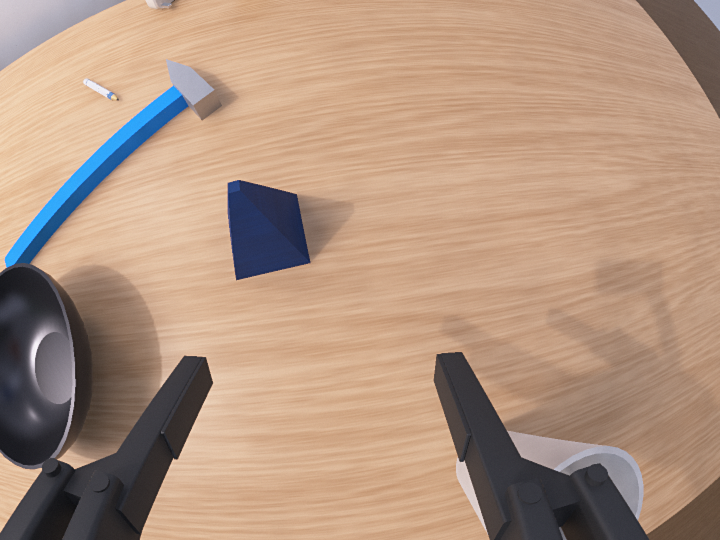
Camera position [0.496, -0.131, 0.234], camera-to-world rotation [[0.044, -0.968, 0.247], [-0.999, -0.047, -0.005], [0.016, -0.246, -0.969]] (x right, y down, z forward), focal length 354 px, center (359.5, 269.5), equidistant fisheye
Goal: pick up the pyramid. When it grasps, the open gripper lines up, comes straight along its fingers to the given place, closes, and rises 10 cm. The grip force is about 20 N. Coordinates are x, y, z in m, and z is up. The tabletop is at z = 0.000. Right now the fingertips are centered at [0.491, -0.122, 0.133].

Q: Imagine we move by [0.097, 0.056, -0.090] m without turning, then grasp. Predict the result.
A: It's held firmly, and lifts cleanly.

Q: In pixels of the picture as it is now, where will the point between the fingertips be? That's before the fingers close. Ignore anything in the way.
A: [253, 196]

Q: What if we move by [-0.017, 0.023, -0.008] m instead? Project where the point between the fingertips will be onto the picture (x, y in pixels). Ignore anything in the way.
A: [246, 419]

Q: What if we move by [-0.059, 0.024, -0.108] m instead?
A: [292, 458]

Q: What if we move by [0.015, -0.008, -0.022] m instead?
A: [349, 329]

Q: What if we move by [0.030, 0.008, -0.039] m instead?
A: [312, 291]

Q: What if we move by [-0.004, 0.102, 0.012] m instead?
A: [32, 342]

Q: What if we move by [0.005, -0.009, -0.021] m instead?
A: [353, 355]

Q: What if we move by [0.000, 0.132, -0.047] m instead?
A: [81, 335]
